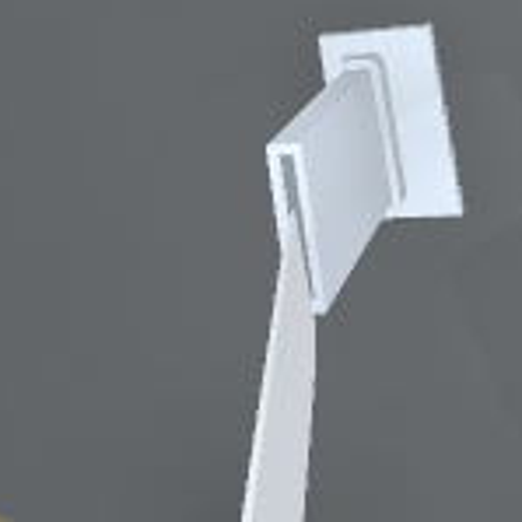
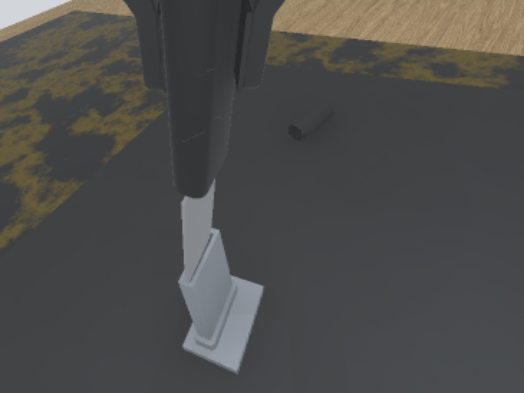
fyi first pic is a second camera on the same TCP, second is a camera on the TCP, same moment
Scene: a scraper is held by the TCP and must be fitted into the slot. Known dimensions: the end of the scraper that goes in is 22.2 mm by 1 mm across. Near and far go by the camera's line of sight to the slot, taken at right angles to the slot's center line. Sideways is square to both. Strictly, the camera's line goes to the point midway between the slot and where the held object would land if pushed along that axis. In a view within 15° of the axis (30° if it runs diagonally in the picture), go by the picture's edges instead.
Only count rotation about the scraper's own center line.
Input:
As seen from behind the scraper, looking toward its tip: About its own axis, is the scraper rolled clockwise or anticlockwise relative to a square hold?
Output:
Clockwise
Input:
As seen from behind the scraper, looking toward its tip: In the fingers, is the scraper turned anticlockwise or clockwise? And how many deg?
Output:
Clockwise, 26.6°
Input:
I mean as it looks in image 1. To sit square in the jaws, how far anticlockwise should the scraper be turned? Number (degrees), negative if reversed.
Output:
26.6
